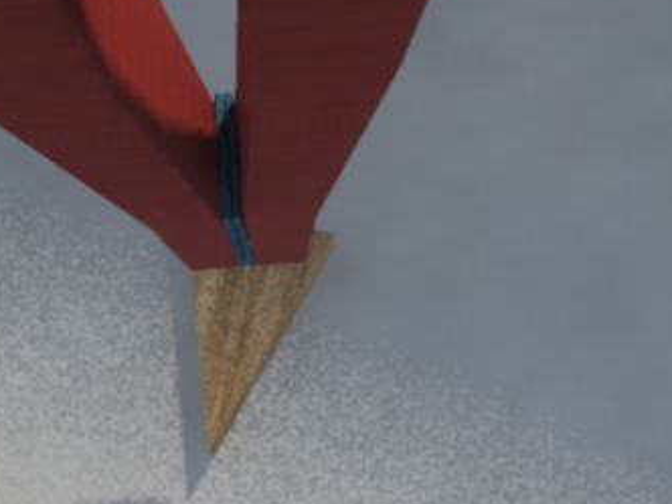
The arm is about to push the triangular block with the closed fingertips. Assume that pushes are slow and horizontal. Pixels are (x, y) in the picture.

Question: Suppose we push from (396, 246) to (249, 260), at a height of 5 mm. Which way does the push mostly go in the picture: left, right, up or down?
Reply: left

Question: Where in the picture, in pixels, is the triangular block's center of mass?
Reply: (245, 300)

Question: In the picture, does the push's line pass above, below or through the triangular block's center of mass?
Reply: Above it

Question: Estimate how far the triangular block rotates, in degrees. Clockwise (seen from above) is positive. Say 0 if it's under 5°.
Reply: -43
